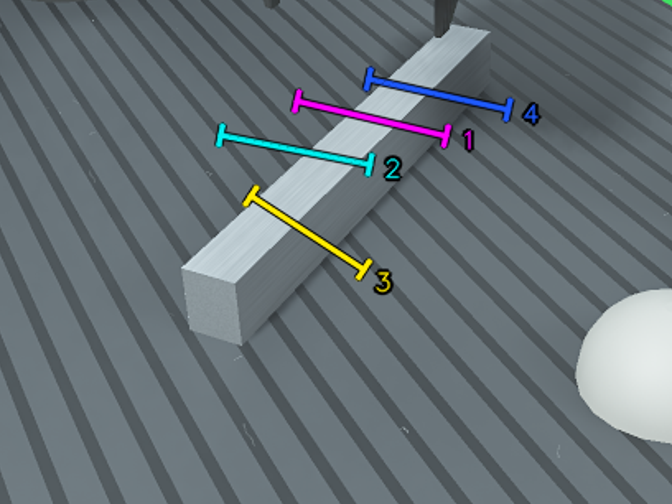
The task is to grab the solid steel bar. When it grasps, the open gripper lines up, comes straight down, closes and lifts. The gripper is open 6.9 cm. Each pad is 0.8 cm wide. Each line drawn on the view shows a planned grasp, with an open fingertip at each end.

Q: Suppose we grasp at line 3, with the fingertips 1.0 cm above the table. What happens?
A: It swings in the fingers, since they grip too far from its center of mass.
